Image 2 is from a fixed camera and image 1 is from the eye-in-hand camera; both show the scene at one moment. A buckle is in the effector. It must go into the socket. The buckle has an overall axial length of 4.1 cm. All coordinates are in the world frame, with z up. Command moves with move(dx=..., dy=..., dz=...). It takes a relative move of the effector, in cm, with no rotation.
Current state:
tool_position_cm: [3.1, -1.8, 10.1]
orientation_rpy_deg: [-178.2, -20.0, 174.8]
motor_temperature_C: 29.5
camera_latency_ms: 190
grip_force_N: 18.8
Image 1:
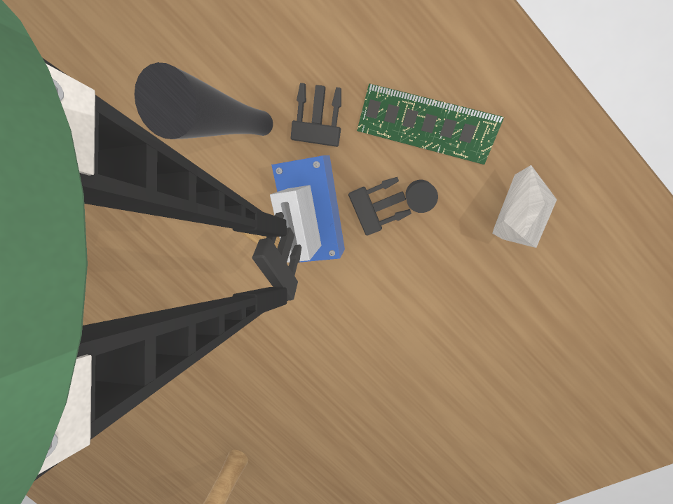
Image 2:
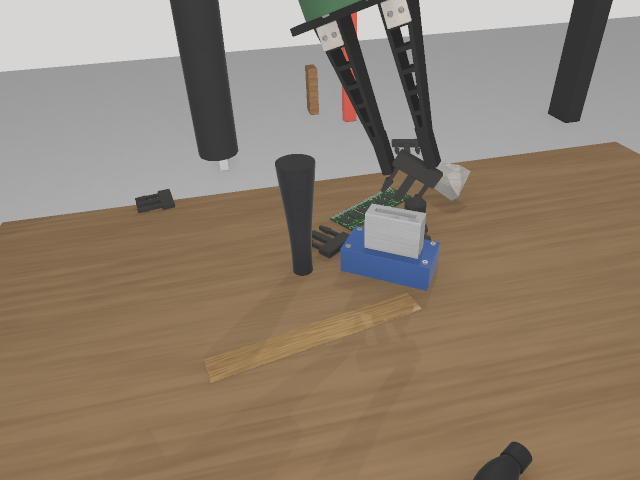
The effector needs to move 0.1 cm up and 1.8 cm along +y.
move(dx=0.0, dy=1.8, dz=0.1)
